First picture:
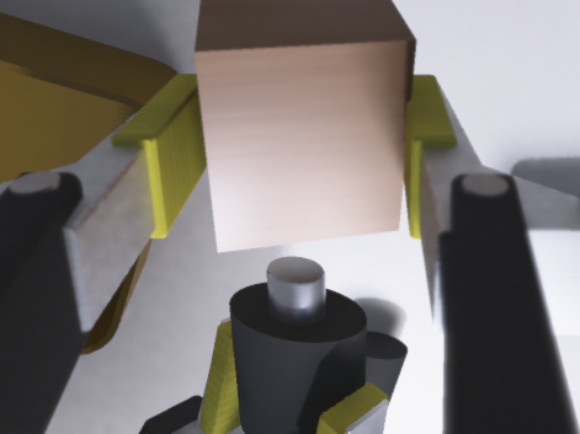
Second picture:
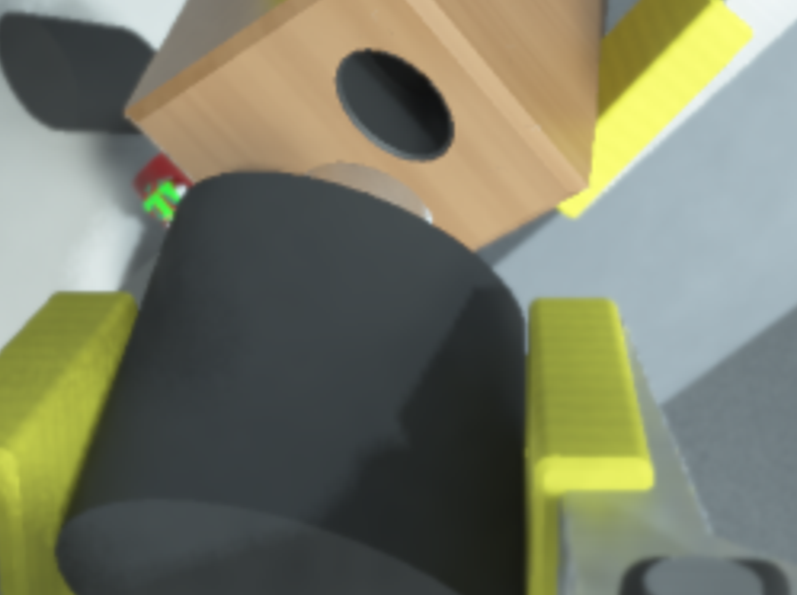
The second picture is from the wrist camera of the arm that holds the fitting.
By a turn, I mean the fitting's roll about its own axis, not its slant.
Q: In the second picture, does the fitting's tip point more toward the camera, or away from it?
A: away

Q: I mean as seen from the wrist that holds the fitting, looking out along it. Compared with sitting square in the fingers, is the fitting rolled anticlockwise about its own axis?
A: no

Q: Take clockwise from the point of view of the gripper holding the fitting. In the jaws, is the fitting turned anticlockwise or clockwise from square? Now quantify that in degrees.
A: 28.3° clockwise

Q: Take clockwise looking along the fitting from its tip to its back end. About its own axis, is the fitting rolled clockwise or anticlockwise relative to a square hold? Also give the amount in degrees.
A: 28.3° anticlockwise

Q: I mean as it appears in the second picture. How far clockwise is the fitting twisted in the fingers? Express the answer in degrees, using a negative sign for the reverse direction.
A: 28.3
